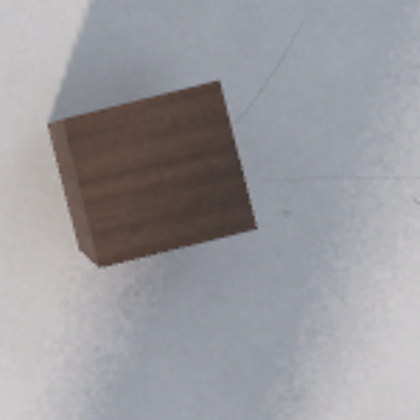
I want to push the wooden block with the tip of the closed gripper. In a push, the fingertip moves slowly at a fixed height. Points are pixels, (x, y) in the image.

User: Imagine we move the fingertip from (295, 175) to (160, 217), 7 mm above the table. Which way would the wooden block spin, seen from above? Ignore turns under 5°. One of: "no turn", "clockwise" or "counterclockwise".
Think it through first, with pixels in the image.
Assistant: In the image, it goes mostly left.
The center of mass is at (143, 172). Projected to the push's height, it's at (133, 170).
The push's line passes below the center of mass.
Pushing left, below the center of mass, turns it clockwise.
Answer: clockwise
